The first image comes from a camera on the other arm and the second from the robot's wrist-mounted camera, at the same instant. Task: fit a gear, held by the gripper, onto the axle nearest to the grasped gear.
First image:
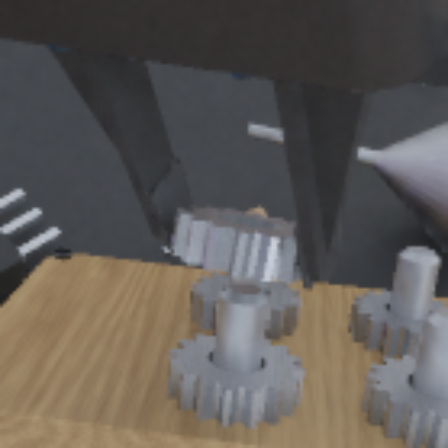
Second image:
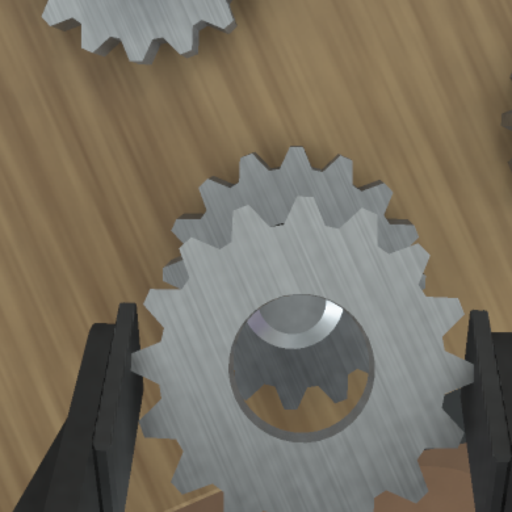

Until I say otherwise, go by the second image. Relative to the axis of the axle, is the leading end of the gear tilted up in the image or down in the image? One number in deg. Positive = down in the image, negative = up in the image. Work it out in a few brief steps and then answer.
Leading end at (301, 363)
10 mm back along its center line: (301, 368)
If it were straight, that would be at (300, 384)
The difference has a component of 15.8 px up in the image
At about 10.83 px/mm, that's 15.8 / 10.83 = 1.5 mm
Its tail end leans asin(1.5 / 10) = 9° that way, so its leading end points down in the image
Answer: 9
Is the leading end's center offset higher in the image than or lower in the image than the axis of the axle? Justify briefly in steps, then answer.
Leading end at (301, 363), axle at (291, 299)
Gap along the axis ≈ 7.9 mm
Pushed straight on, it lands at (301, 348)
Its miss has a component of 49.1 px down in the image
Scale that way ≈ 9.36 px/mm
Offset = 49.1 / 9.36 = 5.2 mm
Answer: lower
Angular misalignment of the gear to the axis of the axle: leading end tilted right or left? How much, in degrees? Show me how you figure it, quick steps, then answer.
Leading end at (301, 363)
10 mm back along its center line: (301, 368)
If it were straight, that would be at (300, 384)
The difference has a component of 0.8 px right
At about 10.84 px/mm, that's 0.8 / 10.84 = 0.1 mm
Its tail end leans asin(0.1 / 10) = 1° that way, so its leading end points left
Answer: 1 degree left
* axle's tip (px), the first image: (245, 288)
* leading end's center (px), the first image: (242, 262)
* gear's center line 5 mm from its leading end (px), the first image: (246, 240)
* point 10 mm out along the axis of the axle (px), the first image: (250, 246)
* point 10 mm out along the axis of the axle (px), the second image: (290, 313)
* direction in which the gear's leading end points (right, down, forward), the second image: [0.05, 0.15, 0.99]
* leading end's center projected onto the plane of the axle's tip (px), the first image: (238, 295)
